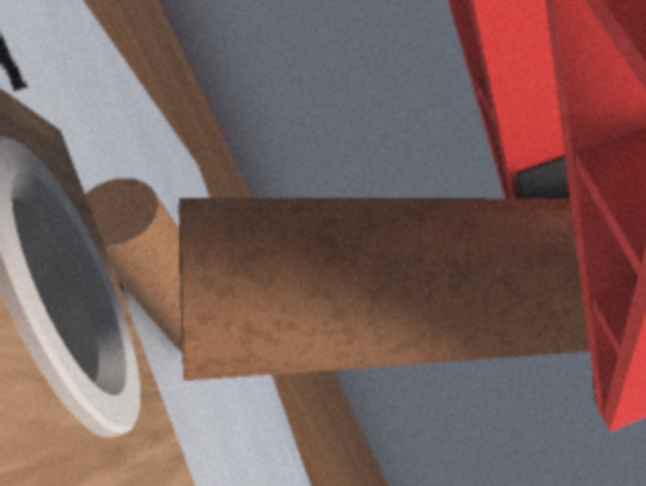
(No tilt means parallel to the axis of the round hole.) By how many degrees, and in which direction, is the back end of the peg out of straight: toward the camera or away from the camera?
10°, away from the camera
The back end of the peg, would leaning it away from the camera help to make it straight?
No
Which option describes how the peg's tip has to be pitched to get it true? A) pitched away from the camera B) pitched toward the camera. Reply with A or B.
A
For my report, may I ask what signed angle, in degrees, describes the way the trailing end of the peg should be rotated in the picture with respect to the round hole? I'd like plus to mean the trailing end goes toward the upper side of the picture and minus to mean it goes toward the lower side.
+19°
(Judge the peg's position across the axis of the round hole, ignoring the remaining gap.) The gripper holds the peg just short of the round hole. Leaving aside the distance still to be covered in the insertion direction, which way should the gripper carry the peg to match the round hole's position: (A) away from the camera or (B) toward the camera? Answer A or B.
B
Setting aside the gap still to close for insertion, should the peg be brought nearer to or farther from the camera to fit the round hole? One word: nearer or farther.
nearer
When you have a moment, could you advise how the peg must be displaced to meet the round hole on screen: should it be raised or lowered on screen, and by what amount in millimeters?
Raised, 4 mm
